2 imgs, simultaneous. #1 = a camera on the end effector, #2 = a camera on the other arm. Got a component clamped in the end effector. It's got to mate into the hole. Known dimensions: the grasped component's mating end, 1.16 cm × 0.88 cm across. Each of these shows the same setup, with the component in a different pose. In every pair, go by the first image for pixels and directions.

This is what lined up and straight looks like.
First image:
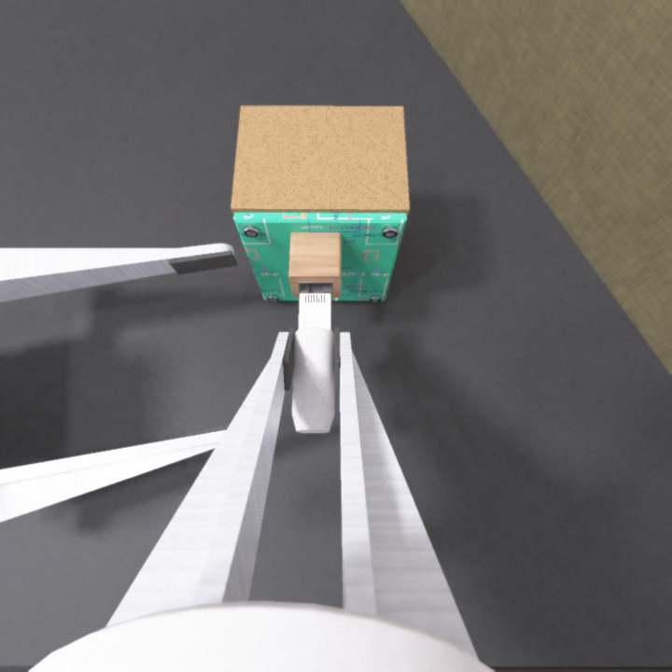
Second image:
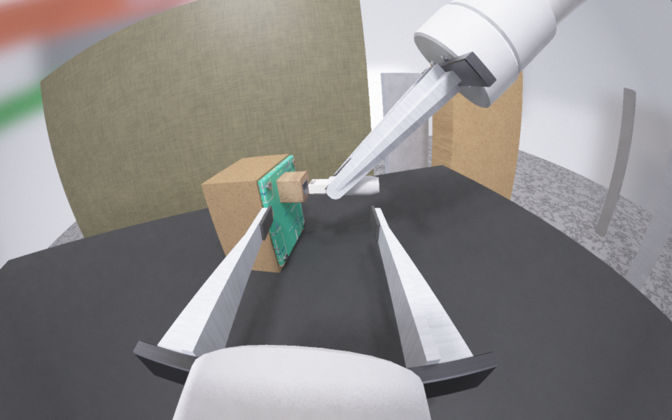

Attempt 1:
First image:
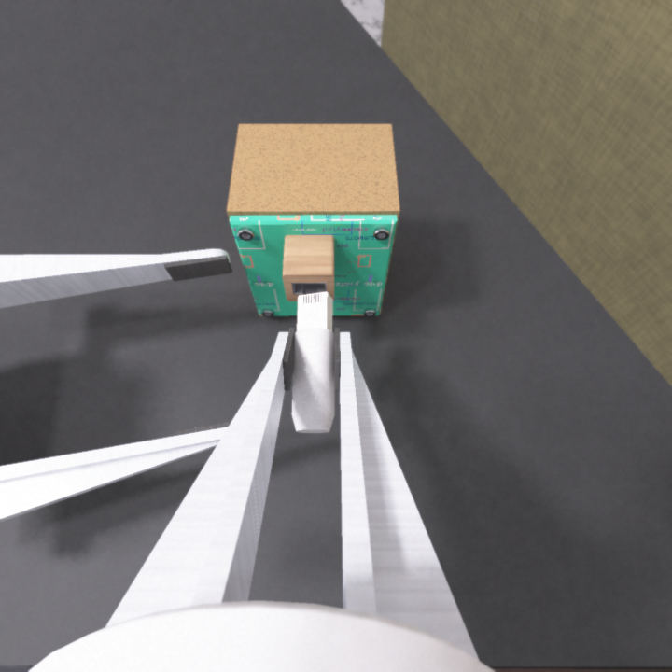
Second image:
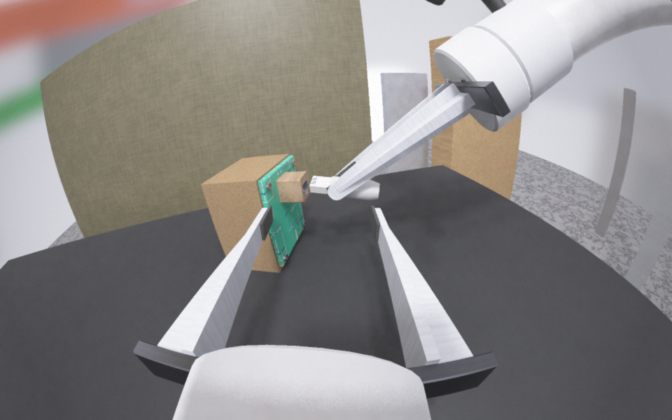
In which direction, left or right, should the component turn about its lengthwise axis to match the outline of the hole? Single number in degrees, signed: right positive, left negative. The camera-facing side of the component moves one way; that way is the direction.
18

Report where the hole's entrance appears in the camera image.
[309, 288]

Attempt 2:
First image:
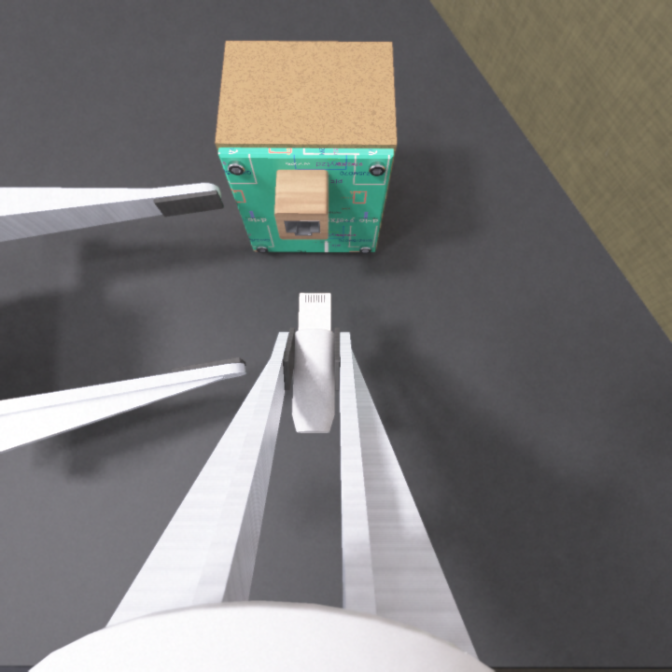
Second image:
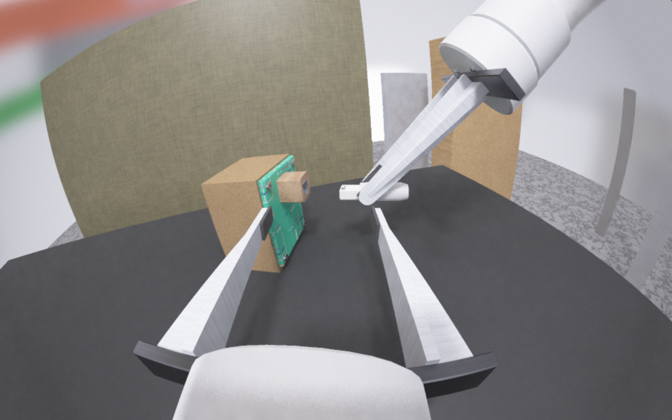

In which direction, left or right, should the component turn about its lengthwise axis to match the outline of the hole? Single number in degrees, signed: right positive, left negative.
0

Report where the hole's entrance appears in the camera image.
[302, 226]

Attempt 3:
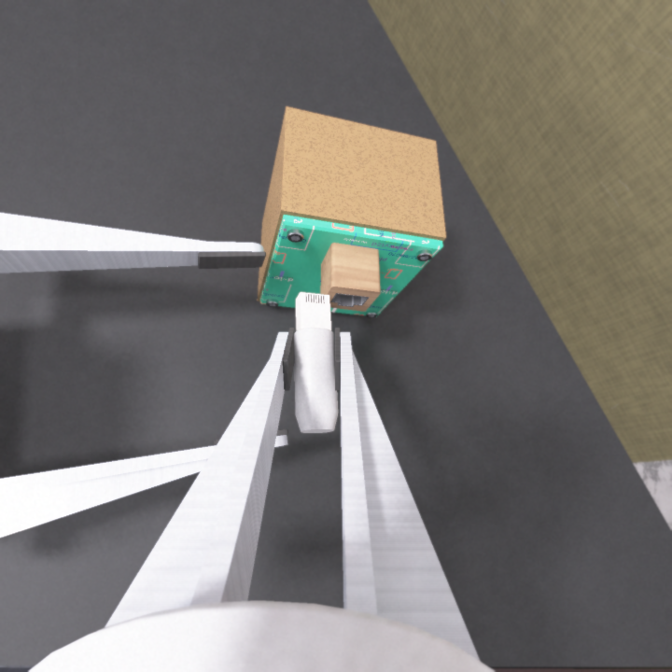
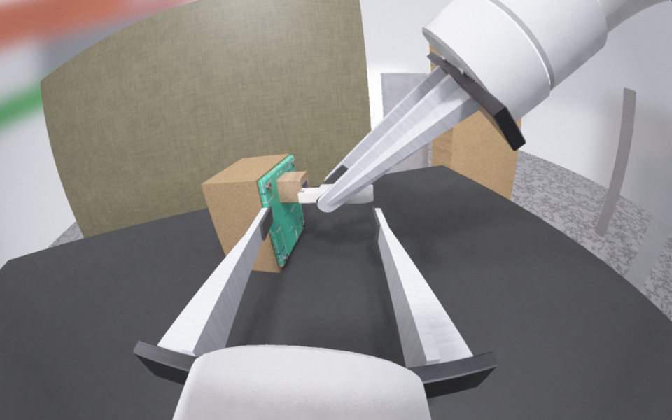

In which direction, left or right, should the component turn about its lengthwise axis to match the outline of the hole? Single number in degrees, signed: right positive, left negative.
-4

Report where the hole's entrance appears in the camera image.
[349, 299]
